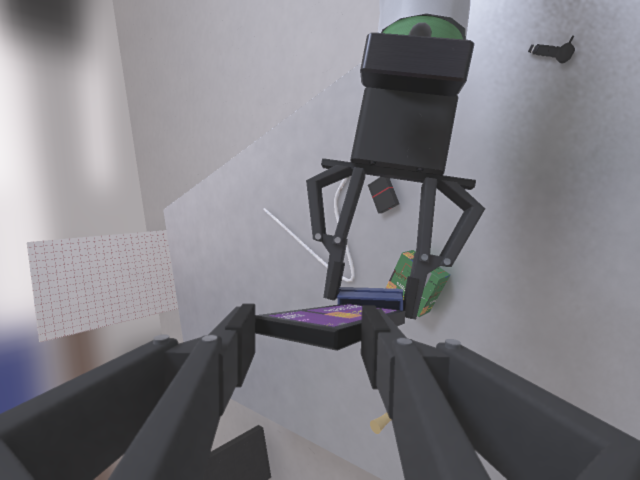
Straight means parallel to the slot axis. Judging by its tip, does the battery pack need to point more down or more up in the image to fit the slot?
up

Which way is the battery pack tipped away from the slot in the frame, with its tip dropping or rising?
dropping

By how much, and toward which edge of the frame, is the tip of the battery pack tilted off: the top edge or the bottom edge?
9° toward the bottom edge

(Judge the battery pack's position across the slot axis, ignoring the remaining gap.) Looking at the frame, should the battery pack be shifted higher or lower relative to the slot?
Higher

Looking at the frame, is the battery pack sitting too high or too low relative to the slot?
Too low

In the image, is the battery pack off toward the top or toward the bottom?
Bottom

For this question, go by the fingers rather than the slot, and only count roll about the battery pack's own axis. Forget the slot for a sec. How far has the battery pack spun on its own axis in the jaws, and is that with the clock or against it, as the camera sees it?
3 degrees with the clock

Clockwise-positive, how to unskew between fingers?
-3°

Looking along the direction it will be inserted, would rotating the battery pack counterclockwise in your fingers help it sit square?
Yes

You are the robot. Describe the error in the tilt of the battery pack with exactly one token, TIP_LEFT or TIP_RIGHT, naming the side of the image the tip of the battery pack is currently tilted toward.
TIP_RIGHT

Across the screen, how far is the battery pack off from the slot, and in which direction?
3.6 mm to the right

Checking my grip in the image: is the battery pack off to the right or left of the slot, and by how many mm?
Right, 3.6 mm
